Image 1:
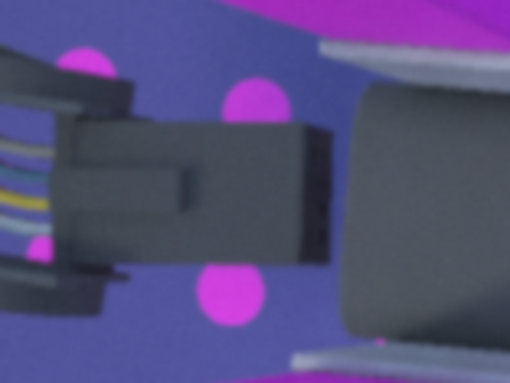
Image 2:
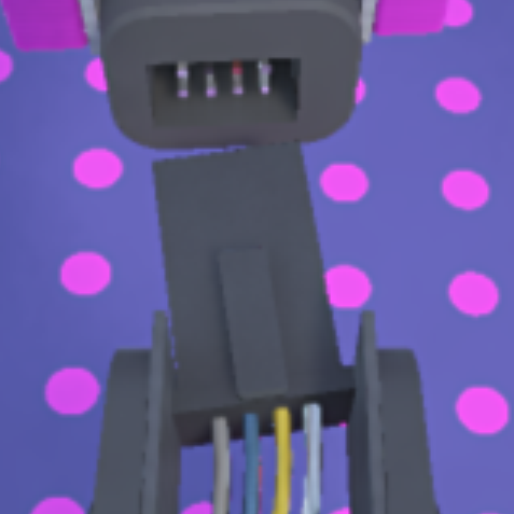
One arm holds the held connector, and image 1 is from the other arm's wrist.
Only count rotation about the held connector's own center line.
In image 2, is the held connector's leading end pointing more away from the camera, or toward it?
Away
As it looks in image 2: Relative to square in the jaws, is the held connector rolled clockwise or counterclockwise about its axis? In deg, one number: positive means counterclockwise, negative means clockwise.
+2
